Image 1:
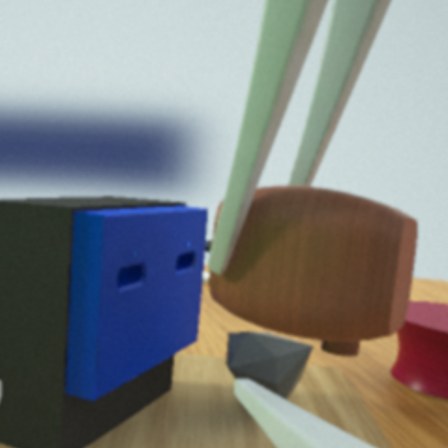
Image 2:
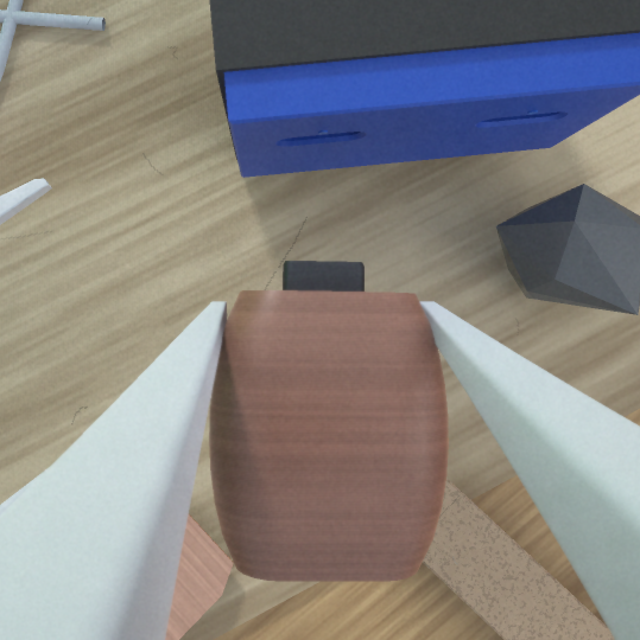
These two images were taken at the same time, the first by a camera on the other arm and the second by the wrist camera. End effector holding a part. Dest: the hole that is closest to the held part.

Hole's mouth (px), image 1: (132,276)
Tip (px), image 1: (216,245)
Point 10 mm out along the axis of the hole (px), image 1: (161,280)
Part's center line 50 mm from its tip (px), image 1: (389,272)
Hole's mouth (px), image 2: (320,139)
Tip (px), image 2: (323,261)
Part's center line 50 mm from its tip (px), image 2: (322,527)
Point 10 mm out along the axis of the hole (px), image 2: (325,183)
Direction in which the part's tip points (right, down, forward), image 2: [0.02, -0.99, 0.14]
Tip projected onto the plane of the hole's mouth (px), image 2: (308,125)
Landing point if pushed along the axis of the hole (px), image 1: (130,235)
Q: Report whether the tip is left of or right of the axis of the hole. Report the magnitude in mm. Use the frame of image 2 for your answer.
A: Left, 2.2 mm
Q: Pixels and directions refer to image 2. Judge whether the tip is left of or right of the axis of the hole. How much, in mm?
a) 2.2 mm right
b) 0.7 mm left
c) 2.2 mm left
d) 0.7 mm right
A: c
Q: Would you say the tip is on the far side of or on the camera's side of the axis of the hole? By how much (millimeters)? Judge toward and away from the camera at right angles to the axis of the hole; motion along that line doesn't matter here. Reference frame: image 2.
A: Camera's side, 13.2 mm
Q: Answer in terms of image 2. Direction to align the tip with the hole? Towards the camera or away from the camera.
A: Away
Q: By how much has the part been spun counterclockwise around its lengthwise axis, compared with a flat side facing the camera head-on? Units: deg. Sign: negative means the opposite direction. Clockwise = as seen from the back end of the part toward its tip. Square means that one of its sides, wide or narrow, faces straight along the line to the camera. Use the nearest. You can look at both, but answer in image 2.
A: -7
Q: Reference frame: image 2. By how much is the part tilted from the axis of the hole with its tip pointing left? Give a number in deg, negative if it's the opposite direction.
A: -6
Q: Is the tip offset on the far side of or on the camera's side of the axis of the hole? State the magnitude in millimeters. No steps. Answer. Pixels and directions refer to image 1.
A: Camera's side, 5.2 mm
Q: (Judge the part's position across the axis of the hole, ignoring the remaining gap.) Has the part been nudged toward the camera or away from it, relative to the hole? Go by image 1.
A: Toward it
